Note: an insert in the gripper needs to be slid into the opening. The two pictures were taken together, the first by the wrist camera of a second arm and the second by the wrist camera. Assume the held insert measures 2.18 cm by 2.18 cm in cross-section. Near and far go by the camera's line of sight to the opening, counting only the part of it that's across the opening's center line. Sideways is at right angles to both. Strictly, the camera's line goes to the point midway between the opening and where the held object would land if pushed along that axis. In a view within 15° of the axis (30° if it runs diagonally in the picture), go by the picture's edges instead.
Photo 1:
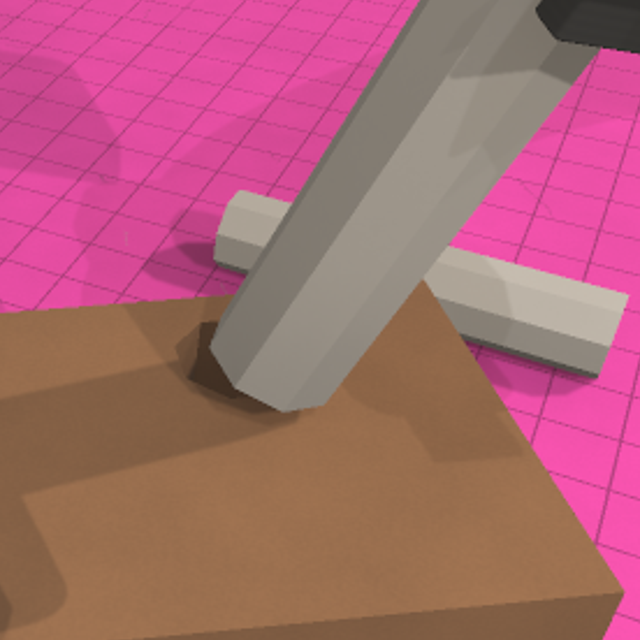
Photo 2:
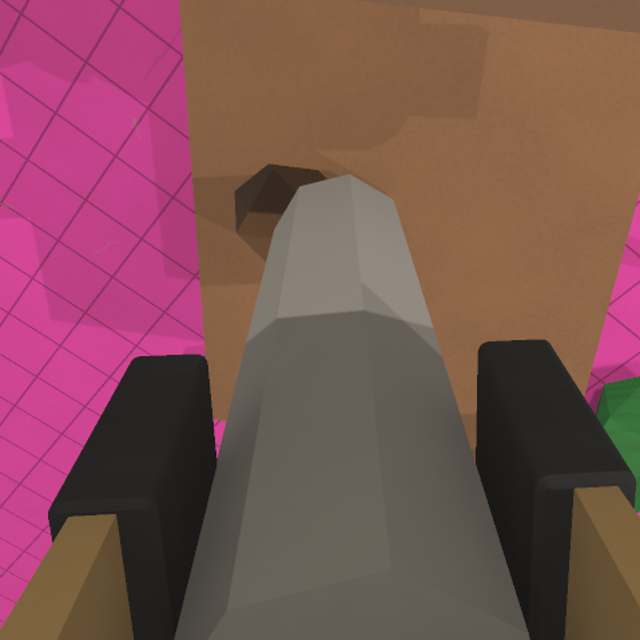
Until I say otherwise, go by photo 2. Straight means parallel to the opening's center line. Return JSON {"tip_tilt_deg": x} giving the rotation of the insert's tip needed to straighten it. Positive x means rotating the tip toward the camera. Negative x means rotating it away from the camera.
{"tip_tilt_deg": 19}
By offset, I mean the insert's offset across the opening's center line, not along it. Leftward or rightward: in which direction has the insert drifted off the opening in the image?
Rightward
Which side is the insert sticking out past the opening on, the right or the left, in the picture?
right
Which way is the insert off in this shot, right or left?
It's off to the right.
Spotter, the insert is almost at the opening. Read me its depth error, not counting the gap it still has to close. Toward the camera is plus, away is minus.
+5.1 mm
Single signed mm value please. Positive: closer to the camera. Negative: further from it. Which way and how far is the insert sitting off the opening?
5.1
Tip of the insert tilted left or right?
Left
